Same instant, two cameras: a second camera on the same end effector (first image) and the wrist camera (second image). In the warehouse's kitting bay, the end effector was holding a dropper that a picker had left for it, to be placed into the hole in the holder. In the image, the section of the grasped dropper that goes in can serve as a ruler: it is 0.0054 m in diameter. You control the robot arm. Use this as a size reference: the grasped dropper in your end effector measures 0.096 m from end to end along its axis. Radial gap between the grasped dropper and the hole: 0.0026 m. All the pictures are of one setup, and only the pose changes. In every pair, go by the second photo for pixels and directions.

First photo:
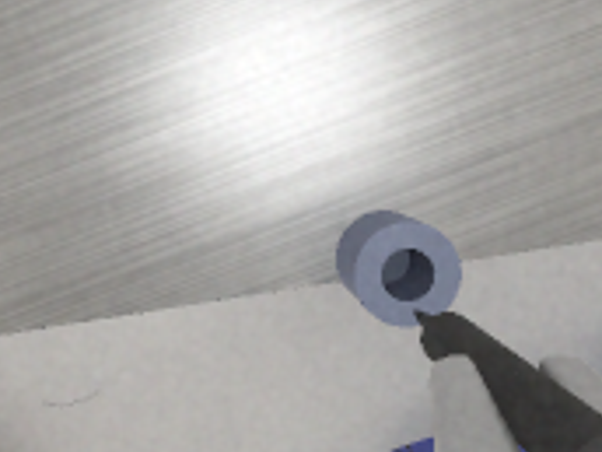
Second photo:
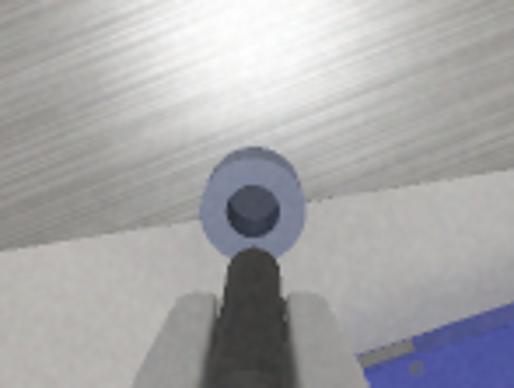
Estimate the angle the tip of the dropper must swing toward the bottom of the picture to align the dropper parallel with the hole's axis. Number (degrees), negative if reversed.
0.0

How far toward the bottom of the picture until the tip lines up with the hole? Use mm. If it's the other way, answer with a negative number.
-6.2
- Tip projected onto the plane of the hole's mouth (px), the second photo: (254, 242)

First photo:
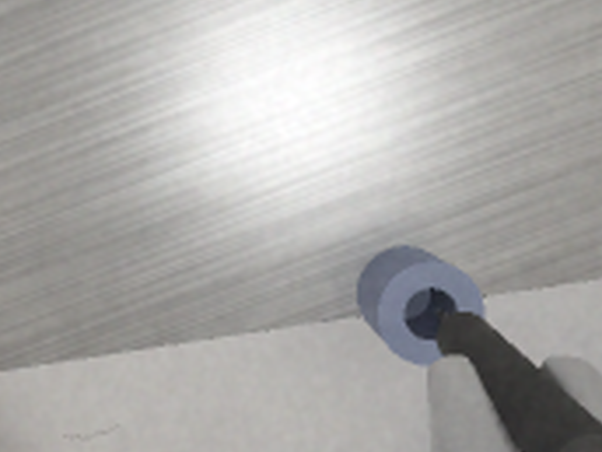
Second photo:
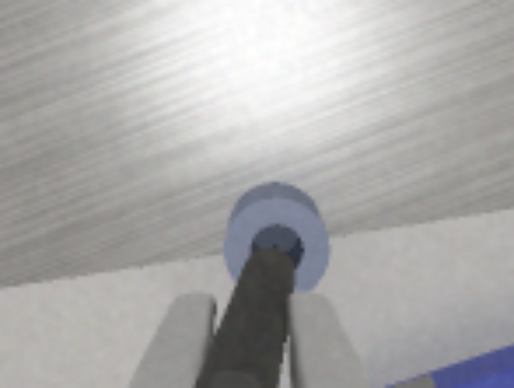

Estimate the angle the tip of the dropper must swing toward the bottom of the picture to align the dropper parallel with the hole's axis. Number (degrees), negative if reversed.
0.1

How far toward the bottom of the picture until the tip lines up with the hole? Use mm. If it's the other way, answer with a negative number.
1.7
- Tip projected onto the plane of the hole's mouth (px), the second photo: (276, 242)

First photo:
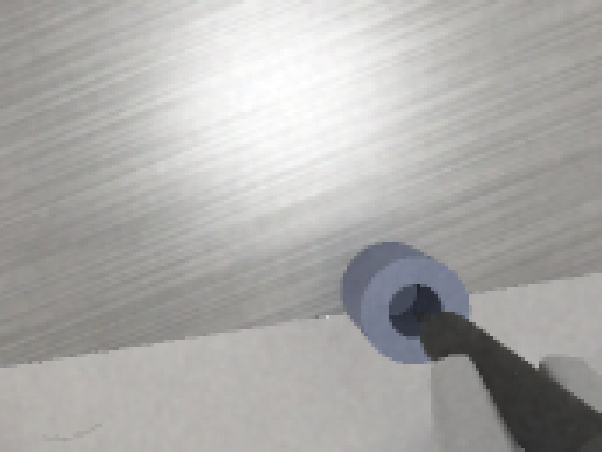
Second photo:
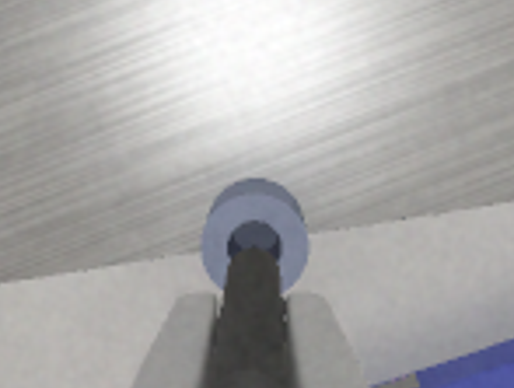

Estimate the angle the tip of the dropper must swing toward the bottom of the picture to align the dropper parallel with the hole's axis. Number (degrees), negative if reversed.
0.0

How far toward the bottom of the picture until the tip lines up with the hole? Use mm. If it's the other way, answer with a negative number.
0.0
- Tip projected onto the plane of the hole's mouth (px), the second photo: (254, 247)

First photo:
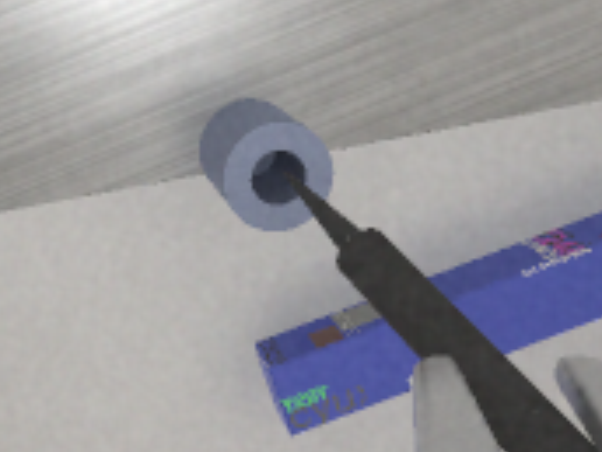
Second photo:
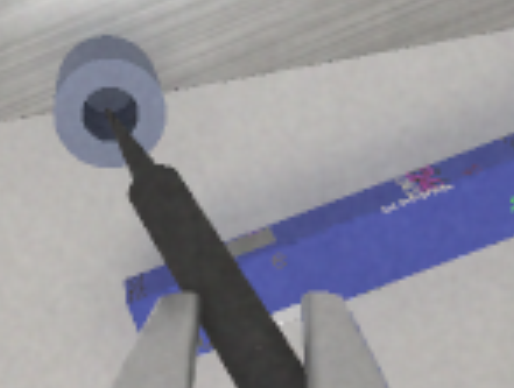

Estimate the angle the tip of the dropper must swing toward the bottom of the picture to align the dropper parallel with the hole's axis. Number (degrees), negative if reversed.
18.7

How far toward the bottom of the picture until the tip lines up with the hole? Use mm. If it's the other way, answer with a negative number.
2.6
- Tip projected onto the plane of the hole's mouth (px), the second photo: (106, 100)
